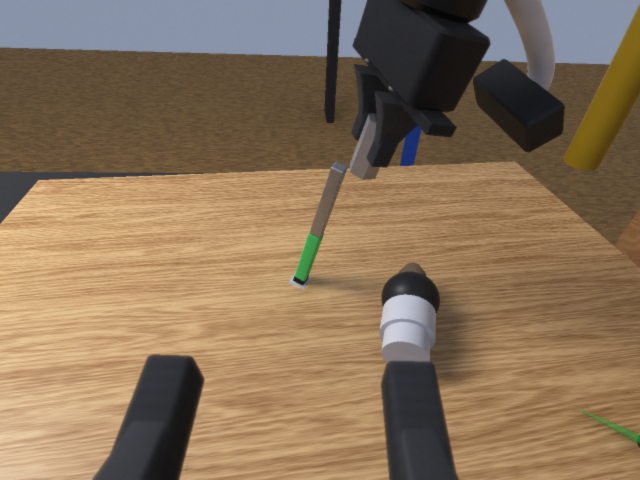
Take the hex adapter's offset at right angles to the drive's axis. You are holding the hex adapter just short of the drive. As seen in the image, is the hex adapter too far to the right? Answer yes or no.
Yes
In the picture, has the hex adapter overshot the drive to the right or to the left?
It has overshot to the right.
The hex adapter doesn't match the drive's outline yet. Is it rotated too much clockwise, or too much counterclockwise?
It's rotated too much counterclockwise.
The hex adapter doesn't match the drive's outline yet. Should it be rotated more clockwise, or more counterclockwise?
It should be rotated more clockwise.
